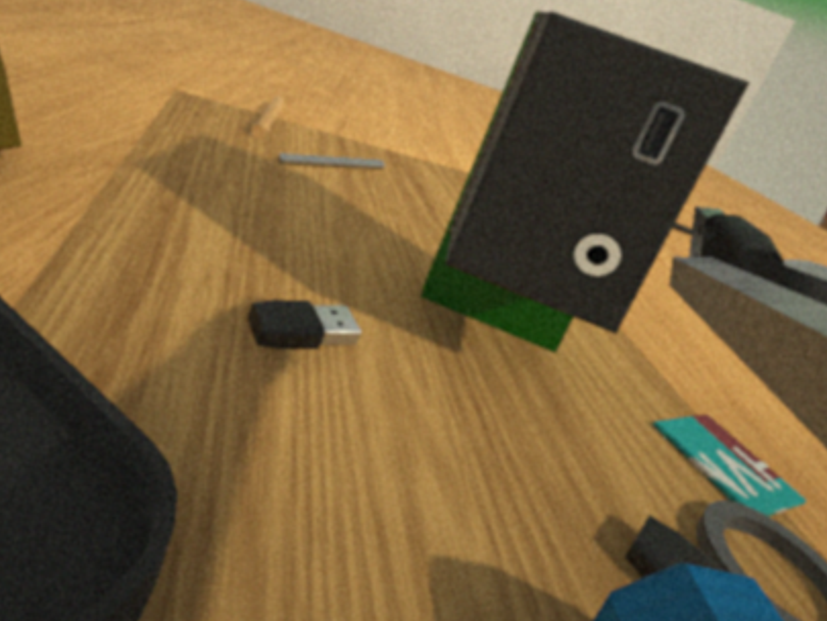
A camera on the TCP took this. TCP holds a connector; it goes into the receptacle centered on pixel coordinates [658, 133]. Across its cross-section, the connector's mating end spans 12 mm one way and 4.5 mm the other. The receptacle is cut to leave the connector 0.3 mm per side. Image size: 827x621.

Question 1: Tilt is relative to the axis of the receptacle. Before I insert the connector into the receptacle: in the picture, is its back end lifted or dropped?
Lifted

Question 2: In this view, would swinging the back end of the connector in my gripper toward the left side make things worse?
Yes

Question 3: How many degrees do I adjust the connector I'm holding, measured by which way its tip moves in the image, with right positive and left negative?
-5.2°

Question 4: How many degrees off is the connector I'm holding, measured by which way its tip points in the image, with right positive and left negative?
5.2°

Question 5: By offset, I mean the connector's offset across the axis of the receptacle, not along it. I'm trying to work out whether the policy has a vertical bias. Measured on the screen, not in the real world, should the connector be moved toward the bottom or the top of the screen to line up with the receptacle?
Top

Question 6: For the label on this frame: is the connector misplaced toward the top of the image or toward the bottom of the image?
Bottom

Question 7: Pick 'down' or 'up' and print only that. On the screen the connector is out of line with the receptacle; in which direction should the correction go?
up

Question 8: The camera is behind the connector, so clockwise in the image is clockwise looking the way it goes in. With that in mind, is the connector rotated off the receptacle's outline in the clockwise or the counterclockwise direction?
It's rotated off in the counterclockwise direction.

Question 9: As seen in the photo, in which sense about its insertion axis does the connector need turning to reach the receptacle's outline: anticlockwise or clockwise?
clockwise

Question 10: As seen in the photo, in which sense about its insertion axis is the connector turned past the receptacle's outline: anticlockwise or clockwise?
anticlockwise
